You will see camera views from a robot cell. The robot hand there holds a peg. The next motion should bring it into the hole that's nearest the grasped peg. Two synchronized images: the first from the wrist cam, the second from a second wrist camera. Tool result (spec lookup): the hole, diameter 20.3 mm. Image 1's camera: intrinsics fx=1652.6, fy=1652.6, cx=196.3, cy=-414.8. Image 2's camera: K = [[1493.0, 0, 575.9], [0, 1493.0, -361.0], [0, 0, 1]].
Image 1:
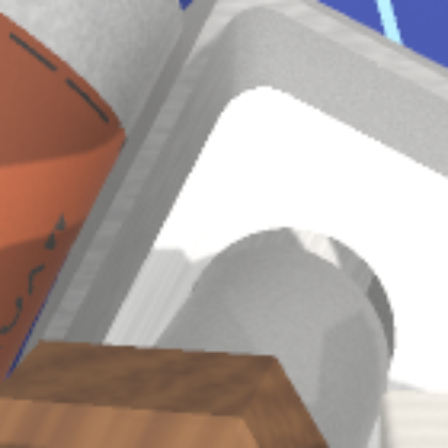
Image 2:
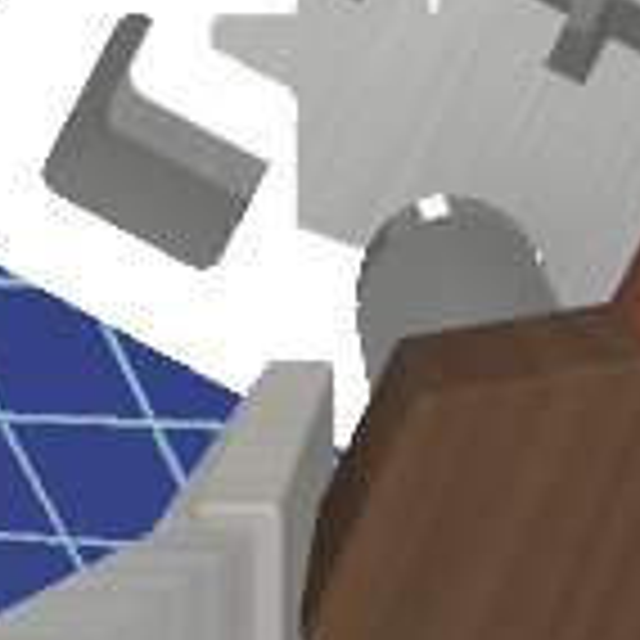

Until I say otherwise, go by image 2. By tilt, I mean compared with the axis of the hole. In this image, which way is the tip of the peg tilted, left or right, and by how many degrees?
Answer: Left, 15 degrees

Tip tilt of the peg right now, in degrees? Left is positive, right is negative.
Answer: +15°

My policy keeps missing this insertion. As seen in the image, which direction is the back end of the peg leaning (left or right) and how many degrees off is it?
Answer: Right, 15 degrees
